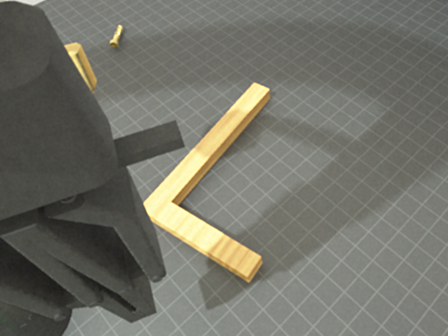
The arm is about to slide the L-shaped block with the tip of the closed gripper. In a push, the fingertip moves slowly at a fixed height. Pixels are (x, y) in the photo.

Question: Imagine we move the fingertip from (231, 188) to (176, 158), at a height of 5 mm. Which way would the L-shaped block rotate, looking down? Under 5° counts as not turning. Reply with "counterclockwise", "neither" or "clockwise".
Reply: neither

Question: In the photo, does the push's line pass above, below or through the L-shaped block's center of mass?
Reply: Through it

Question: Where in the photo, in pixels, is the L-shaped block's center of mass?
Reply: (210, 176)

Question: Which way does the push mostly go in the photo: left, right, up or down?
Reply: left
